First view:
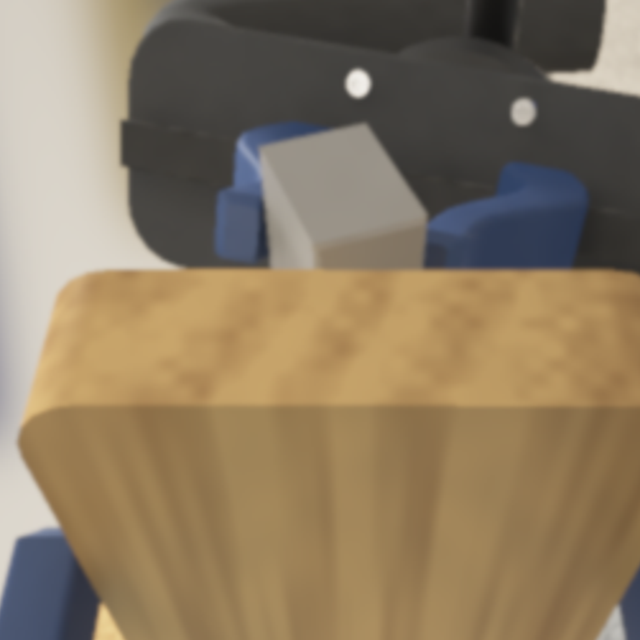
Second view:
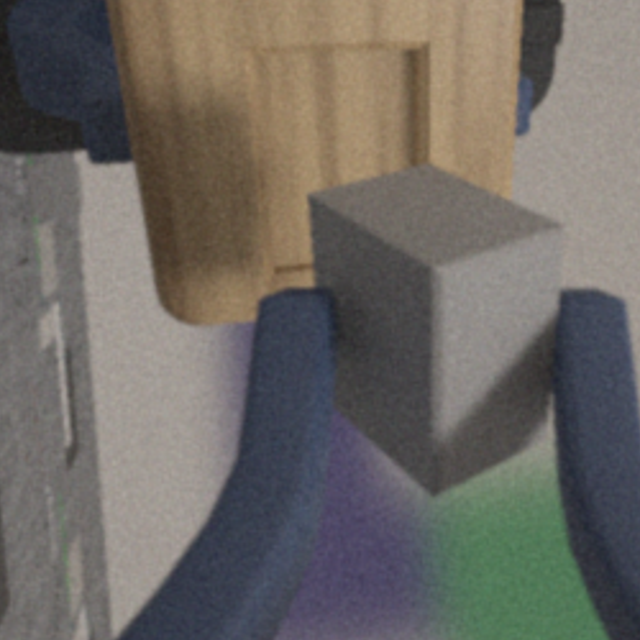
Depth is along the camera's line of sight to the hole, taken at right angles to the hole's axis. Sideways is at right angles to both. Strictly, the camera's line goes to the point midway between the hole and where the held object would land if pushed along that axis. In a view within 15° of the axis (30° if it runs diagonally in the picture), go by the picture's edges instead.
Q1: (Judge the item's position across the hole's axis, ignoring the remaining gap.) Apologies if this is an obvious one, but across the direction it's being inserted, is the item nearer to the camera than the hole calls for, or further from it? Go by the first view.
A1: further
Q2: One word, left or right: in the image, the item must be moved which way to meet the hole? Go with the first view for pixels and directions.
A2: left
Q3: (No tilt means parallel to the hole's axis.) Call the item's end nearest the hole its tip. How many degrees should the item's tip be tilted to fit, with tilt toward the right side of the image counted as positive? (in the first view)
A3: -21.6°
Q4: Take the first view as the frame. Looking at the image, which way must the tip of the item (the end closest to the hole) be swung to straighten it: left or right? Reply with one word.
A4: left
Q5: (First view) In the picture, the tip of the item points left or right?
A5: right
